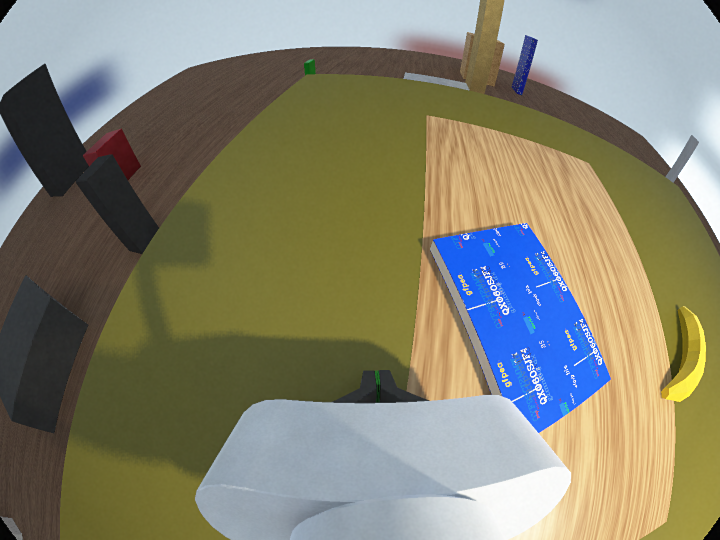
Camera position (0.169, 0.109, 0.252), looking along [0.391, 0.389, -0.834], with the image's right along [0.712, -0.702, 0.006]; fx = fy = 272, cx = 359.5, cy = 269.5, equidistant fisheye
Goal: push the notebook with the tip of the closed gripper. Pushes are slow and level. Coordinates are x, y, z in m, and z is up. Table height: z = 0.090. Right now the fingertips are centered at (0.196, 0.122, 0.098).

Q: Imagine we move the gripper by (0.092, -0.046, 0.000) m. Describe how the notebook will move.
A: It slides along with almost no turn.
